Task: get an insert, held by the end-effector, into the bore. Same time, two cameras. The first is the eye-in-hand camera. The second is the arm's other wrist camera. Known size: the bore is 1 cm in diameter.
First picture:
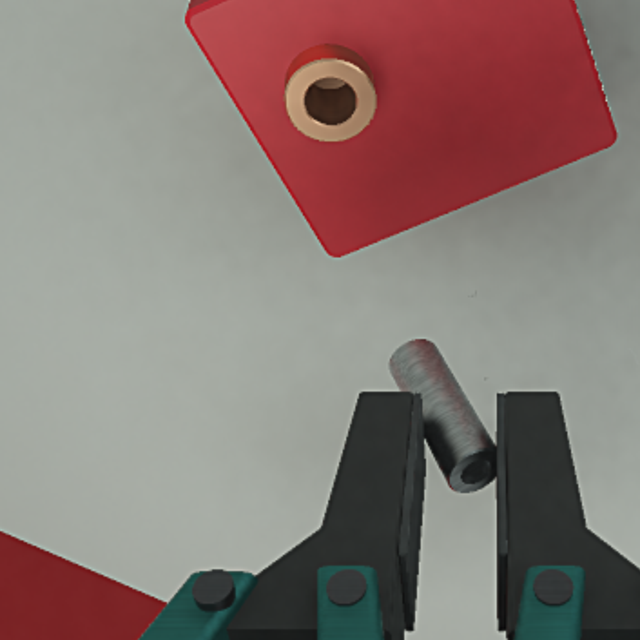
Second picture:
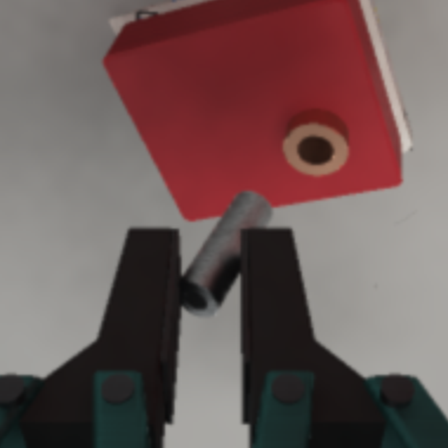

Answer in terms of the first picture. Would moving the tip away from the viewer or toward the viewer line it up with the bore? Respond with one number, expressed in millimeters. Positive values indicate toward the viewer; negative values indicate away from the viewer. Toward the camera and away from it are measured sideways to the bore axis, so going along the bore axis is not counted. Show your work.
The first picture: tip at [413, 360], bore at [330, 102]
The second picture: tip at [252, 208], bore at [315, 151]
Let g be the gap along the axis, d the offset away from the first picture's camera, and s the offset to the right in the first picture
s ≈ 10.1 mm
In the first picture it looks 41.9 mm out along the axis: 0.43 g + 0.9 d - 0.06 s = 41.9
In the second picture it looks 12.9 mm out along the axis: 0.61 g - 0.79 d + 0.03 s = 12.9
Solving: g = 50.5 mm, d = 23.1 mm
So: 23.1

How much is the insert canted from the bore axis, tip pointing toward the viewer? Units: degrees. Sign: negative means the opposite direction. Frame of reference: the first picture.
0

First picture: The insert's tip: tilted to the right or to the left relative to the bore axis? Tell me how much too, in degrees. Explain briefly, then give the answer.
Tip at [413, 360]
20 mm back along its center line: [460, 443]
If it were straight, that would be at [426, 450]
The difference has a component of 34.2 px to the right
At about 6.8 px/mm, that's 34.2 / 6.8 = 5.0 mm
Its tail end leans asin(5.0 / 20) = 14° that way, so its tip points to the left
So: left, 14 degrees

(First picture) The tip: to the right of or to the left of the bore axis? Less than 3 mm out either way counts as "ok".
right
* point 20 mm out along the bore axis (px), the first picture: [332, 152]
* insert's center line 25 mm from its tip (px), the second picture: [198, 296]
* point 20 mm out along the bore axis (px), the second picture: [309, 199]
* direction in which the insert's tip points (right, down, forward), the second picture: [0.40, -0.53, 0.74]
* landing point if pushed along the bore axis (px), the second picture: [280, 75]
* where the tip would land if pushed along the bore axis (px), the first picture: [391, 200]

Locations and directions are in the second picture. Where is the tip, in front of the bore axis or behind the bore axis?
in front
